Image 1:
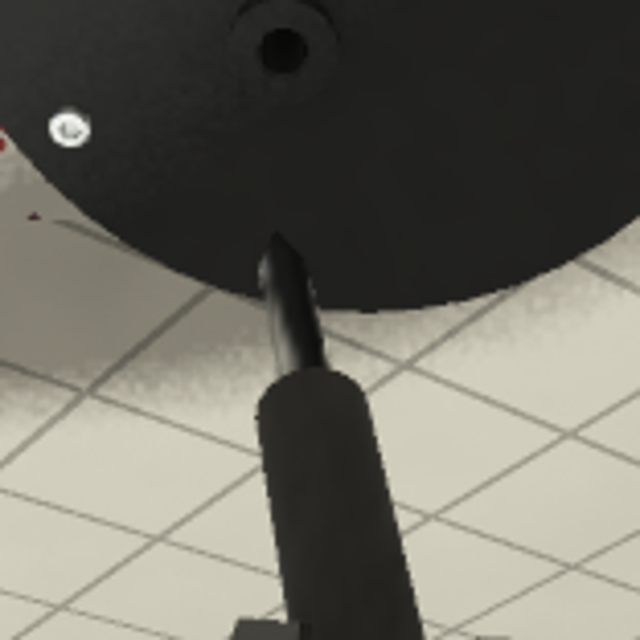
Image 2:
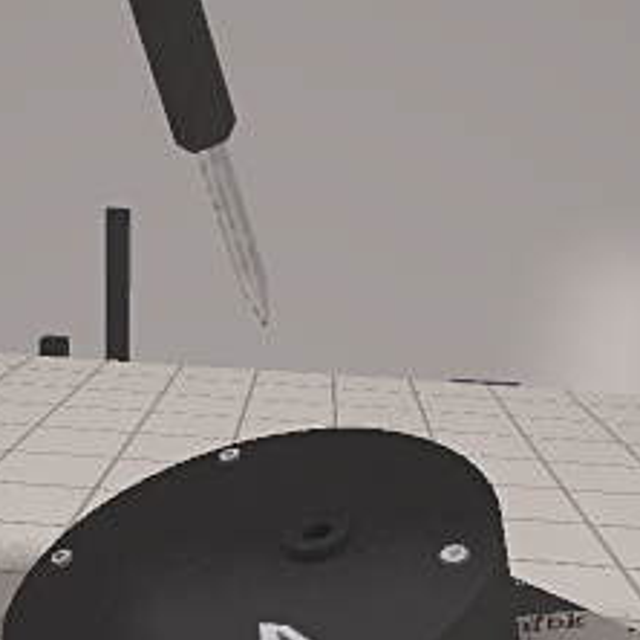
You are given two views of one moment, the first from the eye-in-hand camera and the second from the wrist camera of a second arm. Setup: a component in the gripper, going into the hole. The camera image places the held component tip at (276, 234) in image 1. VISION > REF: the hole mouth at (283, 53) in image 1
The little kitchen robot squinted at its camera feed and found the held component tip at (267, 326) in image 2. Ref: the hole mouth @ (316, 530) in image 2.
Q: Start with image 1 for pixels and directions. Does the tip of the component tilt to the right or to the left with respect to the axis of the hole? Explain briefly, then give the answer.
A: Tip at (276, 234)
50 mm back along its center line: (338, 545)
If it were straight, that would be at (272, 539)
The difference has a component of 66.2 px to the right
At about 12.24 px/mm, that's 66.2 / 12.24 = 5.4 mm
Its back end leans asin(5.4 / 50) = 6° that way, so its tip points to the left
So: left
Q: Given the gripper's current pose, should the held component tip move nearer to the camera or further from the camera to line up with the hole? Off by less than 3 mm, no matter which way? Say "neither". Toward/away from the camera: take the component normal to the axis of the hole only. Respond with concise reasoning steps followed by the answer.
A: Image 1: tip at (276, 234), hole at (283, 53)
Image 2: tip at (267, 326), hole at (316, 530)
Let g be the gap along the axis, d the offset away from image 1's camera, and s the offset to the right in image 1
s ≈ -0.6 mm
In image 1 it looks 18.0 mm out along the axis: 0.4 g + 0.91 d = 18.0
In image 2 it looks 35.9 mm out along the axis: 0.85 g + 0.24 d + 0.46 s = 35.9
Solving: g = 42.2 mm, d = 1.2 mm
So: neither
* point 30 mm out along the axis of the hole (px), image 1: (282, 170)
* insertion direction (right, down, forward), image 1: [-0.06, -0.66, 0.75]
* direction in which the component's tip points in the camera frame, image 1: [-0.17, -0.66, 0.73]
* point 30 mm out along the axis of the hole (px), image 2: (278, 391)
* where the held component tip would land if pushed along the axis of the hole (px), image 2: (322, 528)
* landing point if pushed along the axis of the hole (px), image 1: (278, 61)
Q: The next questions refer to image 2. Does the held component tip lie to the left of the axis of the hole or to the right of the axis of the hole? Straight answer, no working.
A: right
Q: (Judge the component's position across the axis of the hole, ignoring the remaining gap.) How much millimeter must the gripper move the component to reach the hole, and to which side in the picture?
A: 1.2 mm to the left
